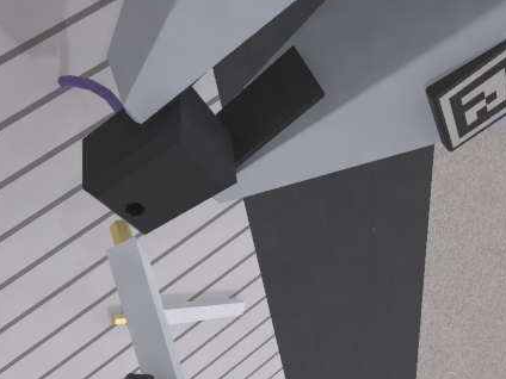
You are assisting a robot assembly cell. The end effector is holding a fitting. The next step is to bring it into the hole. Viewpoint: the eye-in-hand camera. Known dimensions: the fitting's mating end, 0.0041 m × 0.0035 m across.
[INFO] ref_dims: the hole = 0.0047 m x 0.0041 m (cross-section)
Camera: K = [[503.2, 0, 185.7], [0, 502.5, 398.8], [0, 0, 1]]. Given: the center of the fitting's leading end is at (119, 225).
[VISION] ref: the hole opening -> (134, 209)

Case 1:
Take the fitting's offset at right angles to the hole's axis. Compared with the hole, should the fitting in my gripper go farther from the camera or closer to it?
It should go farther from the camera.
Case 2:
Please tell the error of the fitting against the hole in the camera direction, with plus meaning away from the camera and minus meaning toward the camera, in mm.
-6.3 mm
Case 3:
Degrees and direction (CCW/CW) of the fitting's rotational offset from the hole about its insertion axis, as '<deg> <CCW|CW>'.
18 CW
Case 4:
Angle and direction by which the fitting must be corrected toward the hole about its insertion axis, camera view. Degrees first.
18° counterclockwise
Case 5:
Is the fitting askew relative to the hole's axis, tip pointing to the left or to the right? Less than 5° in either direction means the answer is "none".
Left
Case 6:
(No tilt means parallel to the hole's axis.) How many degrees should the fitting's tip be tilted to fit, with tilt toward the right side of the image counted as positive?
12°
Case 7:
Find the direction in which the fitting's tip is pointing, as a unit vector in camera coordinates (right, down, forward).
[-0.28, -0.90, 0.33]
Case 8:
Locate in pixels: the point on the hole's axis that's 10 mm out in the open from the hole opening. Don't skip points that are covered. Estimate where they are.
(136, 247)
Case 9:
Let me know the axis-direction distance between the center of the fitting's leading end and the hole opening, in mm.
9.5 mm
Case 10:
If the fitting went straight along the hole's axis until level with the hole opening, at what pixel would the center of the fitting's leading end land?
(118, 188)
